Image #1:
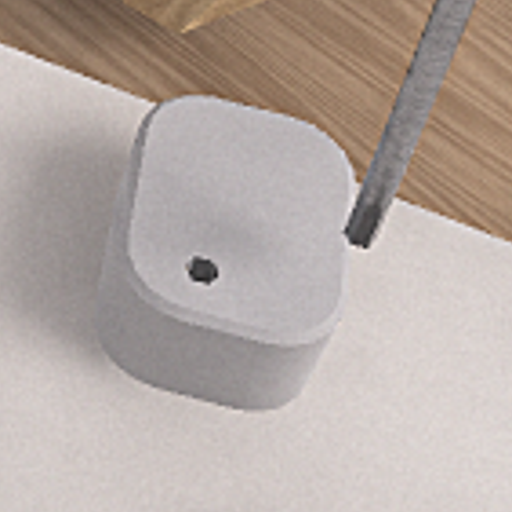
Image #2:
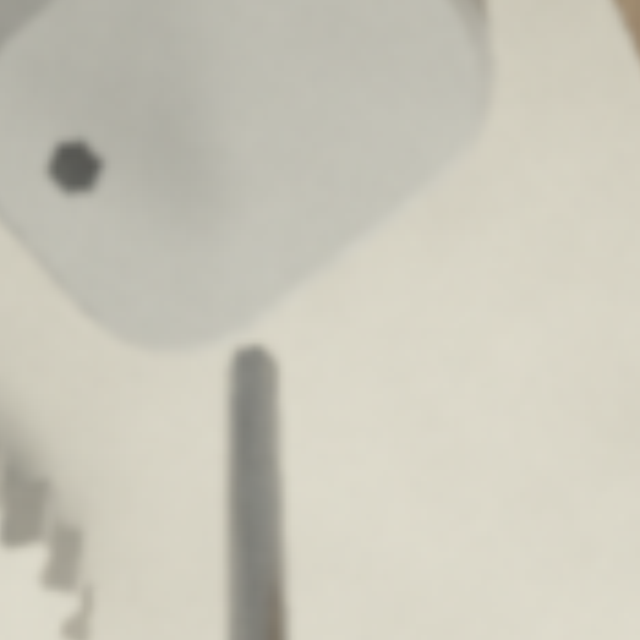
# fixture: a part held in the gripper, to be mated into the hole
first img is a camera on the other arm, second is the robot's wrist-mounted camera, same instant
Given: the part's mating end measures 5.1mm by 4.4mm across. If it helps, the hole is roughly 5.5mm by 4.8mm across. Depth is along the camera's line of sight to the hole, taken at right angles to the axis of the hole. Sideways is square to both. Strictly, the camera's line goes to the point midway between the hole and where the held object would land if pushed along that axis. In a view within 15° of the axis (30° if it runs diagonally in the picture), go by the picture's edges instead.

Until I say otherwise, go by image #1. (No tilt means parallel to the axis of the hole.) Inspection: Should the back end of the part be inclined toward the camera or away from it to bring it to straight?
The back end should be inclined 3° toward the camera.
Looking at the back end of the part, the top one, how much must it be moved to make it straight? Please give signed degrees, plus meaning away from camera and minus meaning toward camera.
-3°
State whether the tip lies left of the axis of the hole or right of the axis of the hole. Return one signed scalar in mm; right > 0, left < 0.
19.8
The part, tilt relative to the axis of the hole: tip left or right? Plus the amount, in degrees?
3 deg right
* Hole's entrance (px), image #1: (202, 269)
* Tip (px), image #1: (359, 237)
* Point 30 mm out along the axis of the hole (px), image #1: (247, 158)
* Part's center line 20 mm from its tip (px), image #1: (393, 153)
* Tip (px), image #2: (252, 366)
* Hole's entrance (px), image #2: (74, 167)
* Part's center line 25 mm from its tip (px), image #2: (254, 478)
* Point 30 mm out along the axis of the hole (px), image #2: (51, 308)
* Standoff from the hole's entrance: 12.6 mm
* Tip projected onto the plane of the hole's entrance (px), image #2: (254, 307)
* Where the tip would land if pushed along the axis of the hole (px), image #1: (336, 281)
